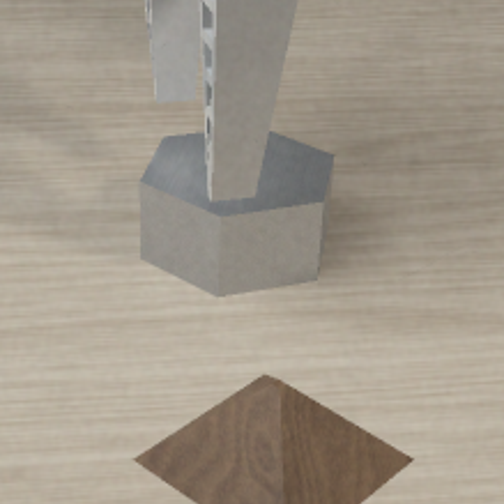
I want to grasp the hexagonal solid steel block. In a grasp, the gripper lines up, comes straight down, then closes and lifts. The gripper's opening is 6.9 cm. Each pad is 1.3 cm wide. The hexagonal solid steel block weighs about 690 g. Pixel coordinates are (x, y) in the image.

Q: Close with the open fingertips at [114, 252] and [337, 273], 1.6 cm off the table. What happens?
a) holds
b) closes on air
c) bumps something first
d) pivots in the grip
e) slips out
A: e
